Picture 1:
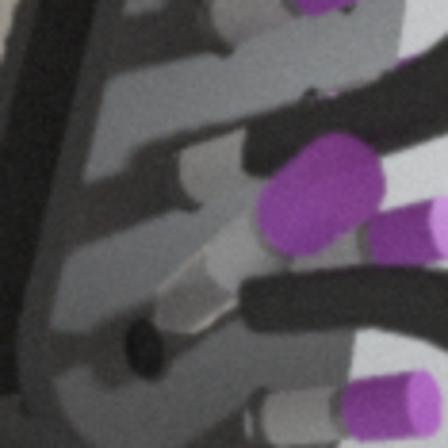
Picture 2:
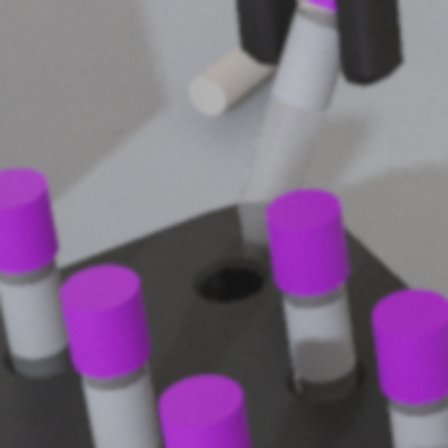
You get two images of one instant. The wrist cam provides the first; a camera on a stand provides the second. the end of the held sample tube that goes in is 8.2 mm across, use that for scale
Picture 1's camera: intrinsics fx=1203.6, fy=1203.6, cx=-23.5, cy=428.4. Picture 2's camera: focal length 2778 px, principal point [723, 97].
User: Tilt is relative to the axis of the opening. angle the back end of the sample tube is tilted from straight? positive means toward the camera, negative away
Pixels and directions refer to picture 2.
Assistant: -12.3°
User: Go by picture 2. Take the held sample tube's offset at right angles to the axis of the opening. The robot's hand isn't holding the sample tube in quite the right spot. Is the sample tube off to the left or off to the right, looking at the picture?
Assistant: It's off to the right.
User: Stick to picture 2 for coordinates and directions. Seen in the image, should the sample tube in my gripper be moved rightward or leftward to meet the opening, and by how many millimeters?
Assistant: Leftward, 3 mm
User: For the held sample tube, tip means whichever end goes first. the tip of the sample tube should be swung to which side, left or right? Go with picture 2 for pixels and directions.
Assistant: right
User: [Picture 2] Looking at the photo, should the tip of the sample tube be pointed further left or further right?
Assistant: It should be pointed further right.
